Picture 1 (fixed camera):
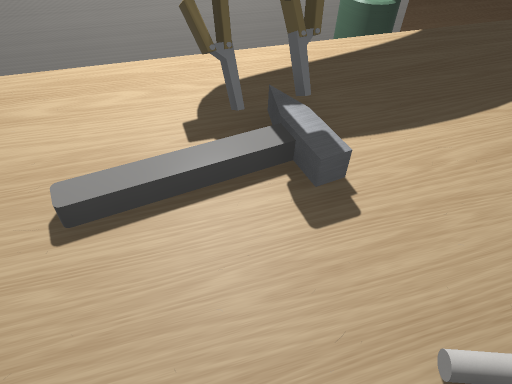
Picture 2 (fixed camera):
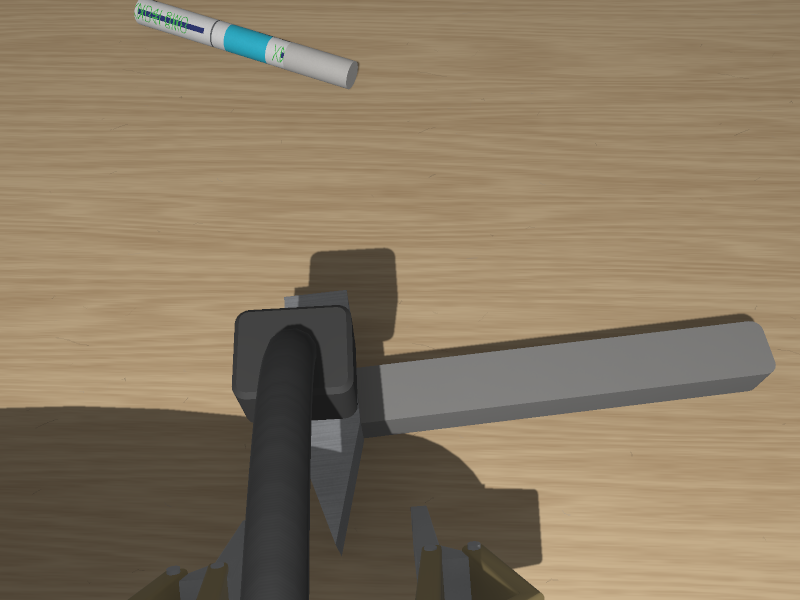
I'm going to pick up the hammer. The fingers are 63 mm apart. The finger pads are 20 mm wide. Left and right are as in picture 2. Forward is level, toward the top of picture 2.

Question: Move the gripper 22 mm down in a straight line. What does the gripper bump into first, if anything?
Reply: The table
